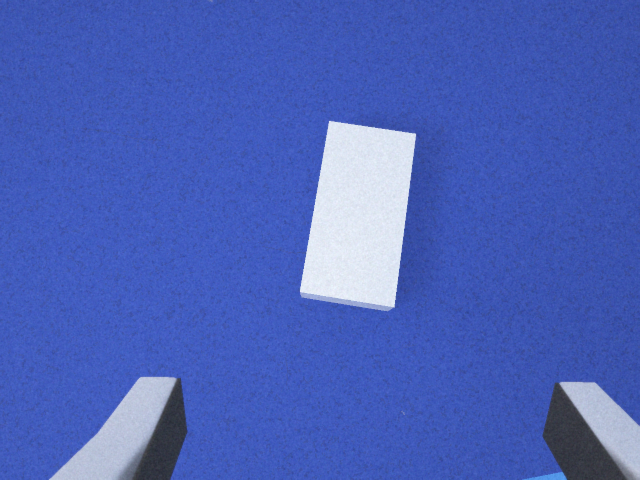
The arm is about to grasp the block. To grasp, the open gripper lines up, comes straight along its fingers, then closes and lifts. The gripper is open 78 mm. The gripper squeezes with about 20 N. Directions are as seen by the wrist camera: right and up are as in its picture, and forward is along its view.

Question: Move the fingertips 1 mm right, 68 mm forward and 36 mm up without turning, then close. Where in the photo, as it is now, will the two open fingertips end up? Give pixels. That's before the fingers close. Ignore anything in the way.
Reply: [242, 239] and [459, 242]

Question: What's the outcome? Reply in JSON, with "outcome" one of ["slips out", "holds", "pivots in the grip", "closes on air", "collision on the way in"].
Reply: {"outcome": "closes on air"}

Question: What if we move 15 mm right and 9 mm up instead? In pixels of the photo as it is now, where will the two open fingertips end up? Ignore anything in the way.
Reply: [253, 364] and [616, 369]

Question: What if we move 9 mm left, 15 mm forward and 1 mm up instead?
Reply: [163, 379] and [480, 383]

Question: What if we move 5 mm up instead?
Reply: [184, 384] and [548, 388]
